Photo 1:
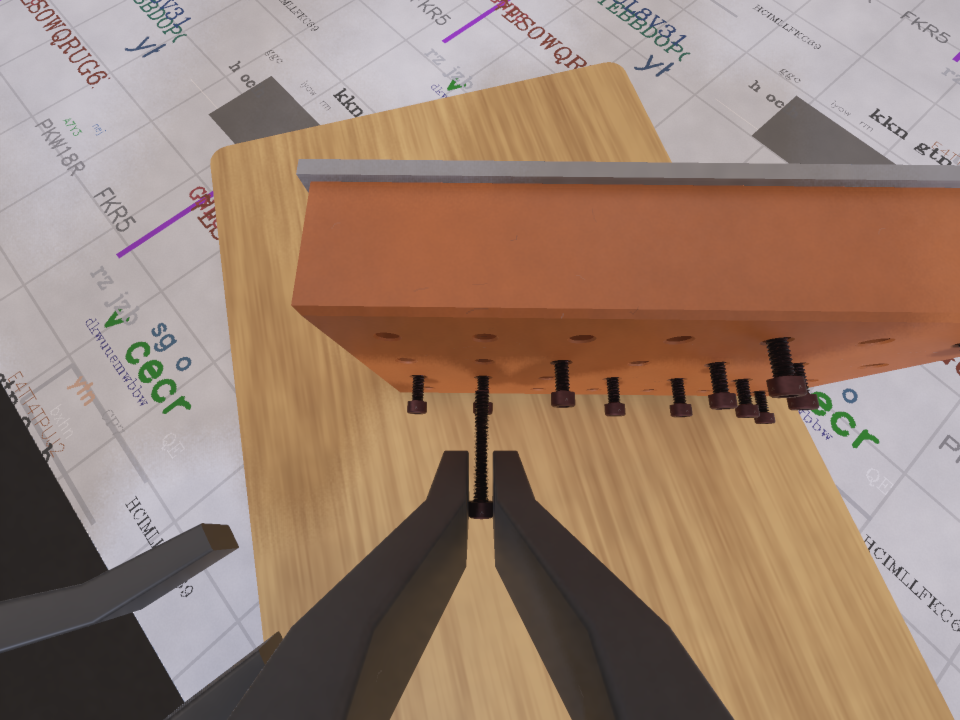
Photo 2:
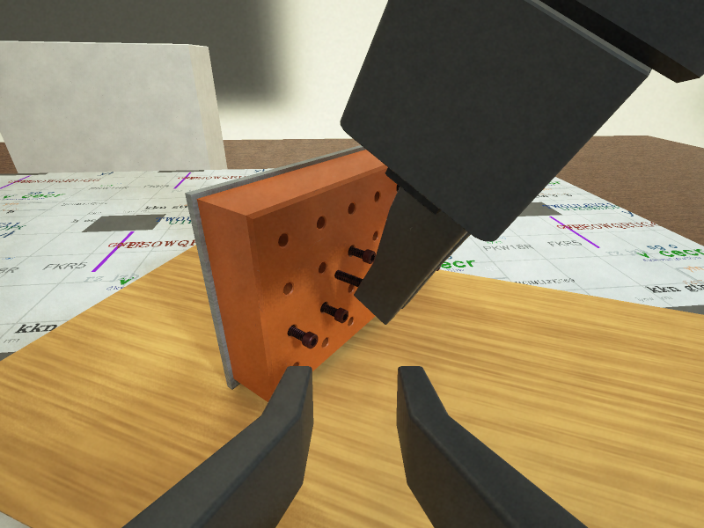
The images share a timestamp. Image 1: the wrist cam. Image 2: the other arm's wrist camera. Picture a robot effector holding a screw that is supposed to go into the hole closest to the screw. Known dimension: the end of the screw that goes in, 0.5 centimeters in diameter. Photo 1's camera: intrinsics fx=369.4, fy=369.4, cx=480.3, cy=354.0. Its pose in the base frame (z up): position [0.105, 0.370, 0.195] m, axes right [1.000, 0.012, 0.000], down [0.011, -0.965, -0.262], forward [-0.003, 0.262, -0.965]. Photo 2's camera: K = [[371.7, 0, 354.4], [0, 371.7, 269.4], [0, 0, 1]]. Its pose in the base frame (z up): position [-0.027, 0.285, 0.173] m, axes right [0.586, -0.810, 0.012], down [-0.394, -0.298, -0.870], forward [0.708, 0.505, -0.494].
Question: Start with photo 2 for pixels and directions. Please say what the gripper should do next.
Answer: It's lined up and straight, so push it straight in.
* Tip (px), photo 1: (482, 391)
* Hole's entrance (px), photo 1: (483, 361)
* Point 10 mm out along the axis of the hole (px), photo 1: (483, 391)
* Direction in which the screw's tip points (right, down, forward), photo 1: [0.01, -0.96, 0.27]
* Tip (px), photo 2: (337, 274)
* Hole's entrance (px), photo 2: (323, 268)
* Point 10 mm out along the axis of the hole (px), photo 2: (337, 273)
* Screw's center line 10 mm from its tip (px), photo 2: (352, 280)
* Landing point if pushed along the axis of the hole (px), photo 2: (322, 268)
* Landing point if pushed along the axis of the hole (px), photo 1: (482, 361)
